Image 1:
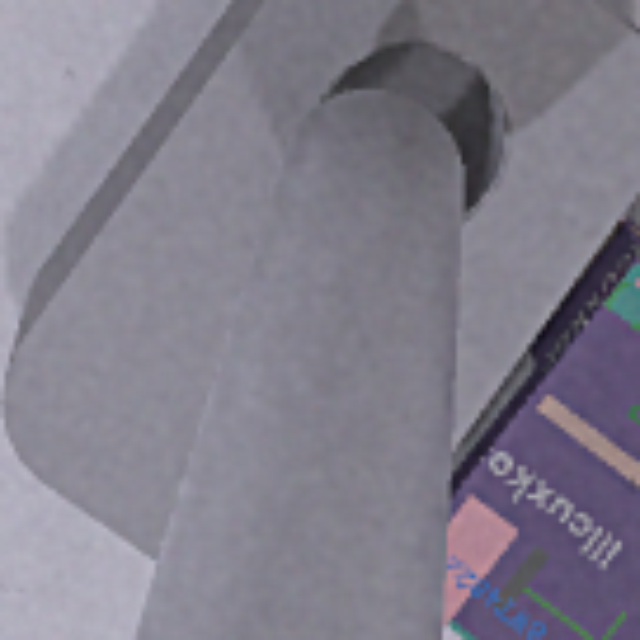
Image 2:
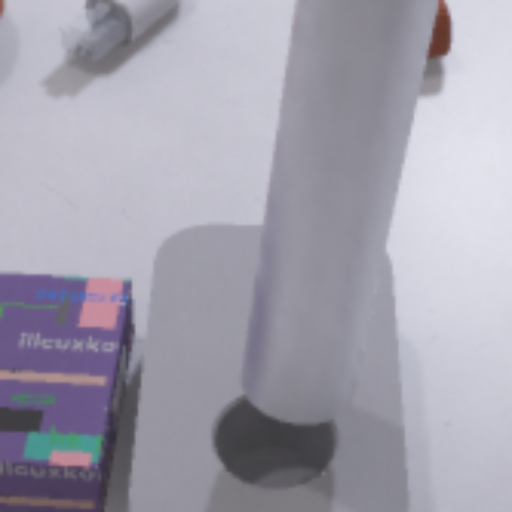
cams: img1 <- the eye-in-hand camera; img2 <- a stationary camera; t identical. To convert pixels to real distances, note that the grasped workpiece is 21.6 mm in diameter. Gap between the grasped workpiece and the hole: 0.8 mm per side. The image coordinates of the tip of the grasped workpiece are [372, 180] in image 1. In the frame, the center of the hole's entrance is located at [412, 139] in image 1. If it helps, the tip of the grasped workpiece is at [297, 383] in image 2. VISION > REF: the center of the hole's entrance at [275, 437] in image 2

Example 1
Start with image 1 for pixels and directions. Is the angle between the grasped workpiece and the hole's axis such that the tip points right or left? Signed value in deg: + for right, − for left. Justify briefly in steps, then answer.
Tip at [372, 180]
50 mm back along its center line: [337, 379]
If it were straight, that would be at [407, 374]
The difference has a component of 69.5 px left
At about 10.9 px/mm, that's 69.5 / 10.9 = 6.4 mm
Its rear end leans asin(6.4 / 50) = 7° that way, so its tip points right
Answer: 7
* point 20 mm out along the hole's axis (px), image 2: [277, 365]
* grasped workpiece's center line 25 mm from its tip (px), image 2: [316, 279]
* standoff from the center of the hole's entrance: 10.9 mm
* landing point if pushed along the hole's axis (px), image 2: [295, 421]
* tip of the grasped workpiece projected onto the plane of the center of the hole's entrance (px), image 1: [366, 148]
